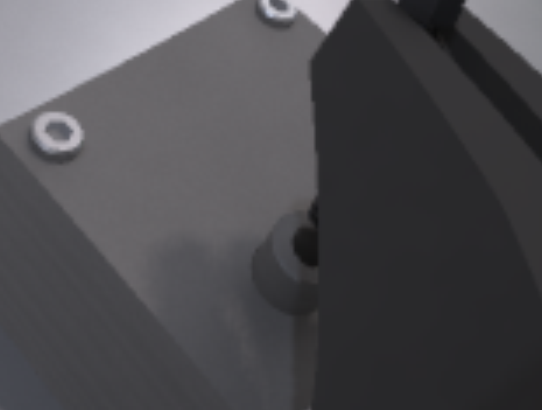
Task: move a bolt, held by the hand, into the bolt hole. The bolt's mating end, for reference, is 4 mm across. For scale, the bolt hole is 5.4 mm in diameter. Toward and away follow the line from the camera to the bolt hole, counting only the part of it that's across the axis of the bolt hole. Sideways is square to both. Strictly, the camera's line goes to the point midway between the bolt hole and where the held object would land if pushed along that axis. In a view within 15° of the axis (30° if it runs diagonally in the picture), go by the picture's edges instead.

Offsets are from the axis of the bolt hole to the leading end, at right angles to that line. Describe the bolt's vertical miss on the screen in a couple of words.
Too far up
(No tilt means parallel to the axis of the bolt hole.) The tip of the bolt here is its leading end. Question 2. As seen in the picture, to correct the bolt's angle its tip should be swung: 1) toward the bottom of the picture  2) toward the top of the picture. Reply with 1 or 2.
2
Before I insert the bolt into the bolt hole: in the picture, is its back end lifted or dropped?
Lifted
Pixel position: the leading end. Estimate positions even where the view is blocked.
(322, 219)
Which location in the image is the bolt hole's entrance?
(313, 247)
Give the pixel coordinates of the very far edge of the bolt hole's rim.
(323, 234)
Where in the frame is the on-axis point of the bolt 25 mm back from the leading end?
(414, 31)
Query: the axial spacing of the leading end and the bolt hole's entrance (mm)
3 mm
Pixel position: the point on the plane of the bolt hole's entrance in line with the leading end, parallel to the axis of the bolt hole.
(308, 237)
